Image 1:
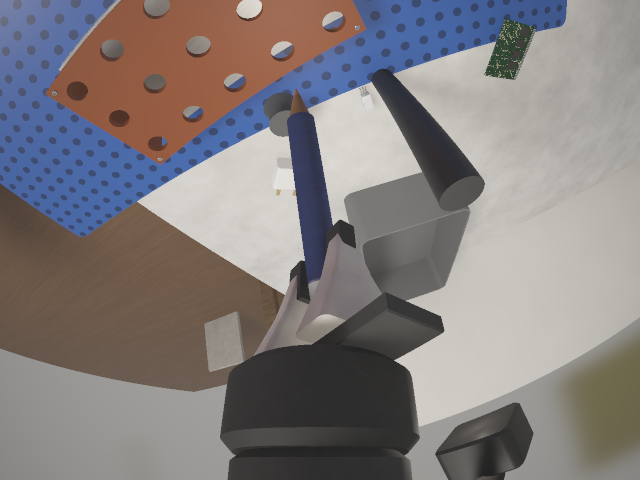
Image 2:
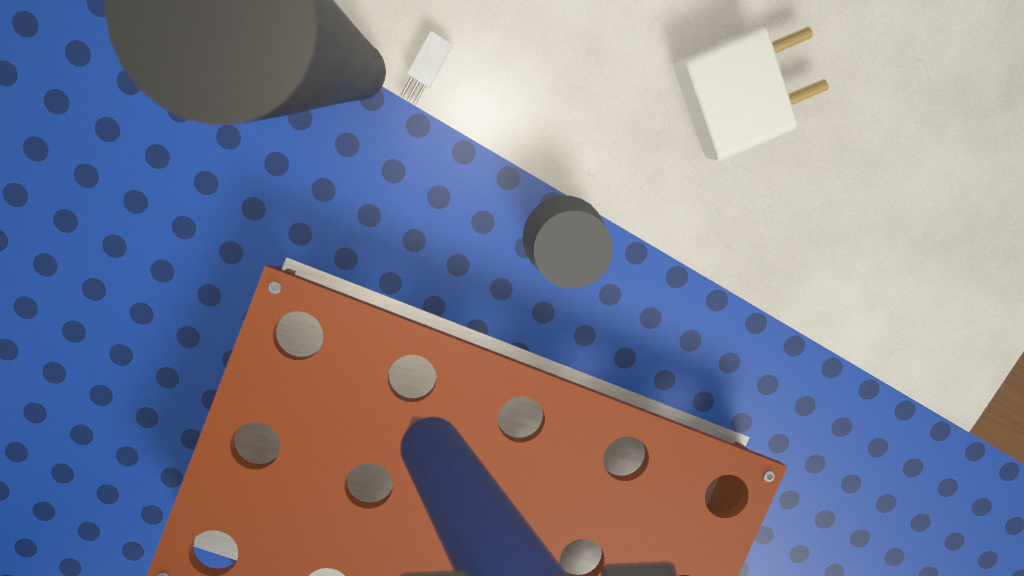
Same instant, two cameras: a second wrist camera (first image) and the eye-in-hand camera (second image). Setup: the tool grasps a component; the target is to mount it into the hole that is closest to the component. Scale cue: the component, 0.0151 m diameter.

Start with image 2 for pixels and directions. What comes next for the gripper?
Tilt the component's tail end 12° left, pivoting on its leading end. Shift the component 0.23 cm left. Then slide it straight in.
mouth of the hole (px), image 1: [282, 51]
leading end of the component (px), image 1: [295, 89]
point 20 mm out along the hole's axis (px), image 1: [289, 65]
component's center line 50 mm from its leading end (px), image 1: [306, 159]
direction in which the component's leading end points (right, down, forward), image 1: [-0.14, -0.94, 0.30]
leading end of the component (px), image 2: [413, 418]
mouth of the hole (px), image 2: [412, 378]
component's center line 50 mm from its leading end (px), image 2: [453, 483]
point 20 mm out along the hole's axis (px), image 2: [409, 394]
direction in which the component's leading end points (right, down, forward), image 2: [-0.30, -0.11, 0.95]
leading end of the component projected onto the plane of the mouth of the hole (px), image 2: [419, 378]
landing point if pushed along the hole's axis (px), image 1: [280, 54]
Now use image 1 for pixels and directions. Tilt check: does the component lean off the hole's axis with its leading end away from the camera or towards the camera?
towards
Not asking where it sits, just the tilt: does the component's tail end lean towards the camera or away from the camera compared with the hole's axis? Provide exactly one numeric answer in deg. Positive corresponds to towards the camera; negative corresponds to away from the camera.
-7
